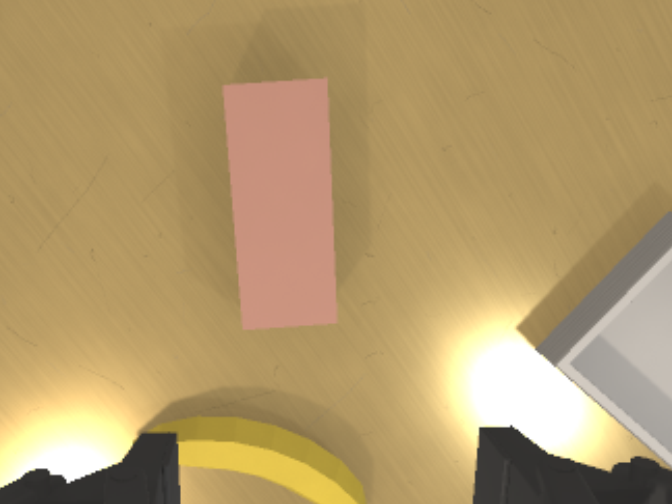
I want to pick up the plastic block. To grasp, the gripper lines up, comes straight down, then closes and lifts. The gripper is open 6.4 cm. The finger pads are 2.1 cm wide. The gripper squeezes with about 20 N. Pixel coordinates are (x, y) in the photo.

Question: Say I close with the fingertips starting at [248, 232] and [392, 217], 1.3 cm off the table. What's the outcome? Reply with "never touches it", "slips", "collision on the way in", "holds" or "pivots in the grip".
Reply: collision on the way in
